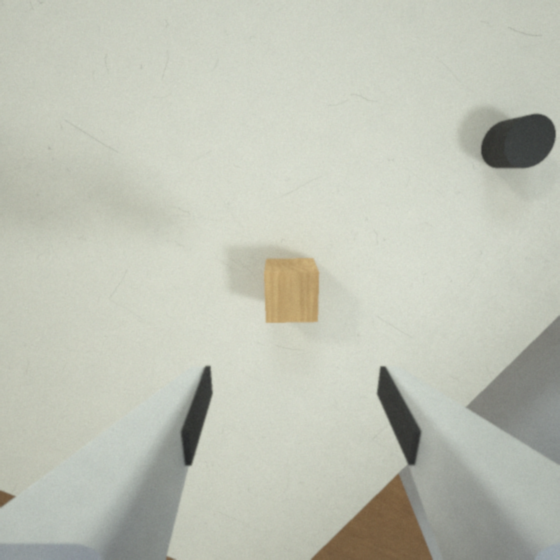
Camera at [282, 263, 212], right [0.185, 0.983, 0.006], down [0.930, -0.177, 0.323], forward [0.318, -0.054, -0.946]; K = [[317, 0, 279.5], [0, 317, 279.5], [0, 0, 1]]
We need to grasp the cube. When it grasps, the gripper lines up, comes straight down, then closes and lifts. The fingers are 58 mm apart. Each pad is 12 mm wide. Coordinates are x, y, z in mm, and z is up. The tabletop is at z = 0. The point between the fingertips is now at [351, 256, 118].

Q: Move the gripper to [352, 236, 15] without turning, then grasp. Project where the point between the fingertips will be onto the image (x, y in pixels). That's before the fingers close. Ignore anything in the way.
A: [256, 289]

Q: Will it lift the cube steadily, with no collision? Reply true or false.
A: false

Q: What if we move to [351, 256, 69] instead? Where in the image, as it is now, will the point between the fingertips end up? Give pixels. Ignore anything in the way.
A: [290, 317]

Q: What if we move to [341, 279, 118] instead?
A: [356, 343]

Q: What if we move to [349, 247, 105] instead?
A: [269, 357]

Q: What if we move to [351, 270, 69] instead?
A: [316, 313]

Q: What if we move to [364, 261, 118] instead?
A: [313, 406]

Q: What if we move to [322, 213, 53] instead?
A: [197, 269]

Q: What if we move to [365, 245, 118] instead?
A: [271, 415]

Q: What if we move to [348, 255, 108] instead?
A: [288, 356]
